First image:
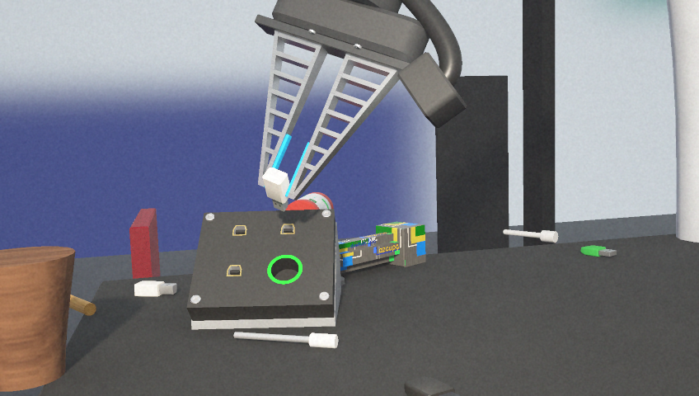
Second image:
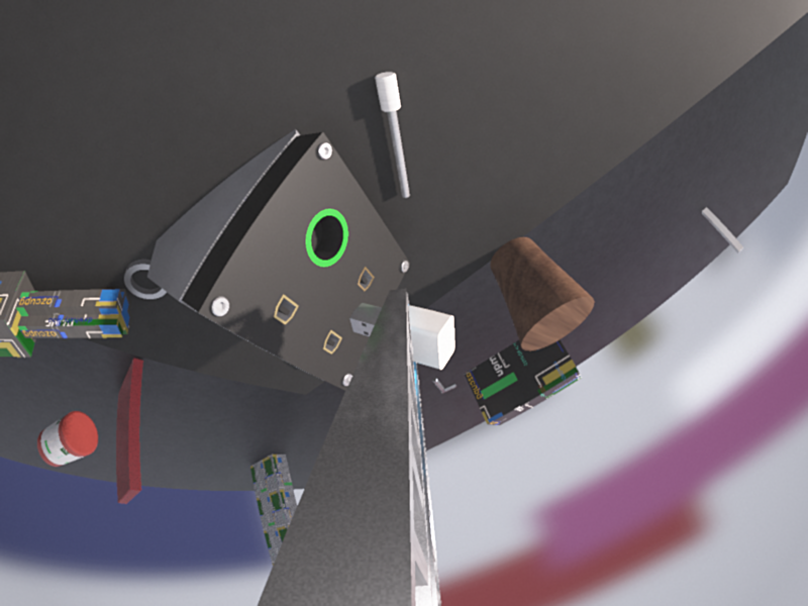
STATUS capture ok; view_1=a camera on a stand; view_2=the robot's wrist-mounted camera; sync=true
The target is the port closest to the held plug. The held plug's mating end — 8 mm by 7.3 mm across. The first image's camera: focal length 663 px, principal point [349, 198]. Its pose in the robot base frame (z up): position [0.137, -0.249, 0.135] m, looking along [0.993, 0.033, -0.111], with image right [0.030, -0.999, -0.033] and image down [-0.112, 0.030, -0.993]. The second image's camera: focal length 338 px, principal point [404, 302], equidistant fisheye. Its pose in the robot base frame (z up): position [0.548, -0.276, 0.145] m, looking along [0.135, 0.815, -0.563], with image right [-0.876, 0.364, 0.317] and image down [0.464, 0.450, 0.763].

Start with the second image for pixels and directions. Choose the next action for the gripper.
Tilt the held plug's tail end 3° toward the bottom of the picture, pivoting on its tip. Roll it 29° anticlockwise, as seen from its tail end. Move the held plug 6.7 mm toward the bottom of the picture and 1.0 mm toward the viewer. Then slide it straight in.
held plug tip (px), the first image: [282, 205]
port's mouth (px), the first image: [287, 228]
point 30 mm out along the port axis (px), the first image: [282, 202]
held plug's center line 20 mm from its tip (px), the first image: [277, 187]
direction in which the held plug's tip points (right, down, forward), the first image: [0.06, 0.60, 0.79]
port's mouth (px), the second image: [285, 310]
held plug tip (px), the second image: [357, 318]
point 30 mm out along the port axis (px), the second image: [340, 333]
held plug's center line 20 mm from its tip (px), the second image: [410, 333]
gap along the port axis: 33.9 mm
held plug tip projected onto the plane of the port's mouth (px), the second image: [293, 295]
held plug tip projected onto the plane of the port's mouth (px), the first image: [287, 236]
